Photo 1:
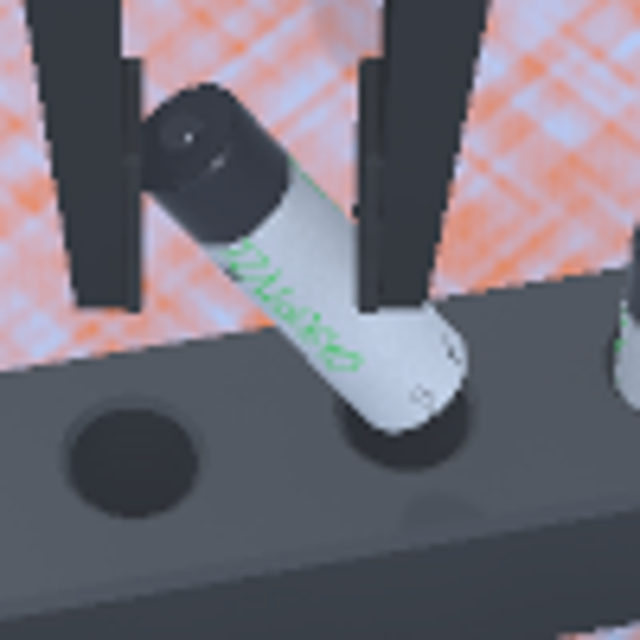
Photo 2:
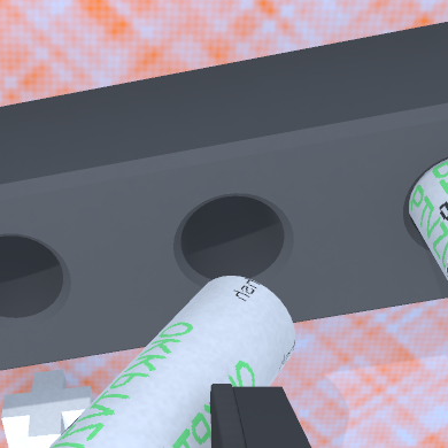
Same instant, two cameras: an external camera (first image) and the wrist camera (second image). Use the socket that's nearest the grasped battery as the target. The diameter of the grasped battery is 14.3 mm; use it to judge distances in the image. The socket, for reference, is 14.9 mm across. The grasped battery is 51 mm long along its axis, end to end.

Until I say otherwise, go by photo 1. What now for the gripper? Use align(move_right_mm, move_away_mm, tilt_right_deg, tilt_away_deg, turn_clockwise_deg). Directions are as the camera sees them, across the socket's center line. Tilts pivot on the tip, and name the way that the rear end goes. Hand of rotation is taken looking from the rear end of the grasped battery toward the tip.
align(-0.5, 3.9, 33, -1, 0)
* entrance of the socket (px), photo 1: (407, 410)
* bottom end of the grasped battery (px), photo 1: (413, 378)
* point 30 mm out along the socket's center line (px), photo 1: (418, 263)
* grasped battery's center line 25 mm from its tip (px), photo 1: (301, 260)
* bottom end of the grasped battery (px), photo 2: (245, 323)
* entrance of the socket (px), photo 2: (233, 244)
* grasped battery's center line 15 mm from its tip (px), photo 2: (193, 384)
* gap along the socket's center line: 12.5 mm
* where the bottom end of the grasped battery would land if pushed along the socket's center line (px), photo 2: (232, 266)
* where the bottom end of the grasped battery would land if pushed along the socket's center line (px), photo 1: (409, 438)
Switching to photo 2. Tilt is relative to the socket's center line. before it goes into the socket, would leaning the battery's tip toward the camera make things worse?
no
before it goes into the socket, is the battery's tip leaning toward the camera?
no
